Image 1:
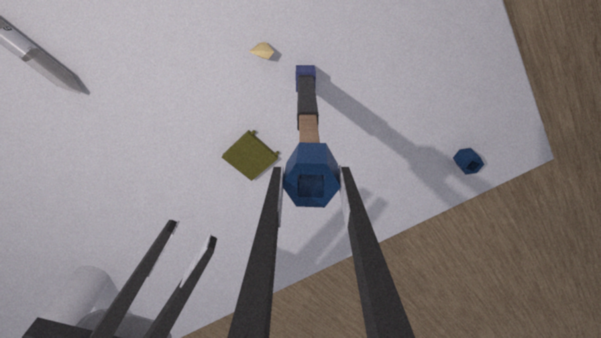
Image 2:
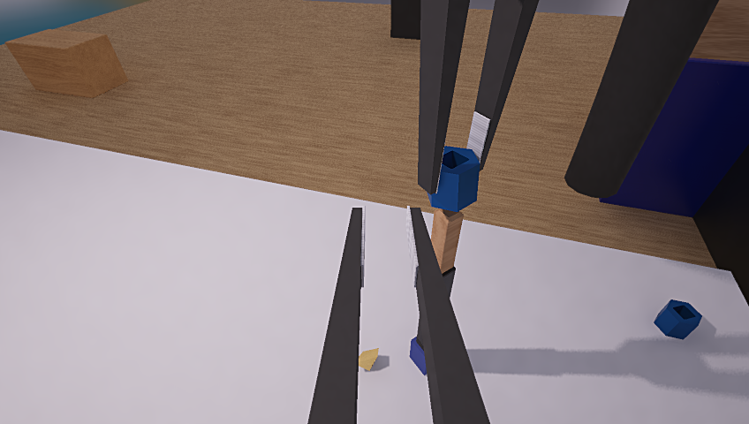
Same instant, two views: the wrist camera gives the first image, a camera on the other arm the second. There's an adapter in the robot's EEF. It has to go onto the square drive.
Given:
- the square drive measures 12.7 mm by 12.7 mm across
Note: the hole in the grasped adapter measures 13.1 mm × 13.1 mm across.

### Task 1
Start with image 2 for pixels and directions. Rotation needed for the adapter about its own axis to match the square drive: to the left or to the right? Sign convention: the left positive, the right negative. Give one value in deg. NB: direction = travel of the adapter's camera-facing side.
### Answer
0
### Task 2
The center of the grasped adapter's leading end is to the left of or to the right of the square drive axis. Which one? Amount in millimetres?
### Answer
0.3 mm left
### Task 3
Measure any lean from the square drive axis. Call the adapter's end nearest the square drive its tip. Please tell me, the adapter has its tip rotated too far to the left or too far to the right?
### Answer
Too far to the right.
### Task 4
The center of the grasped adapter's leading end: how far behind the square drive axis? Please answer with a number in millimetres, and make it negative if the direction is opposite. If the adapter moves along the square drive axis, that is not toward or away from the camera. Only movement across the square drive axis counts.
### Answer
1.7
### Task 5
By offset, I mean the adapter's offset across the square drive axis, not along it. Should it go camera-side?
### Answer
Yes.
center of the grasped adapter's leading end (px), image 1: (312, 162)
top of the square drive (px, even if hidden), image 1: (309, 156)
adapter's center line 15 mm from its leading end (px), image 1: (311, 176)
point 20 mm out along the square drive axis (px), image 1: (310, 175)
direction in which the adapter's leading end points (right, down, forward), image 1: [0.06, -0.48, 0.87]
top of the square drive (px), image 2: (449, 210)
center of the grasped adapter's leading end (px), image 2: (450, 196)
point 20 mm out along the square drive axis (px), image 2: (453, 183)
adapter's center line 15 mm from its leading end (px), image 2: (451, 174)
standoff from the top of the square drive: 9.4 mm
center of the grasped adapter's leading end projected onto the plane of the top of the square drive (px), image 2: (449, 208)
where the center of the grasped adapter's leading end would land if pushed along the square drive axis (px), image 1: (311, 154)
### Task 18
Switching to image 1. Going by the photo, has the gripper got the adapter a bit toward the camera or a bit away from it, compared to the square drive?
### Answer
A bit toward the camera, 1.3 mm.
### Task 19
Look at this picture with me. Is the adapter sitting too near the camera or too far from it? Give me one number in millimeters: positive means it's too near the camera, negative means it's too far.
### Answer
+1.3 mm
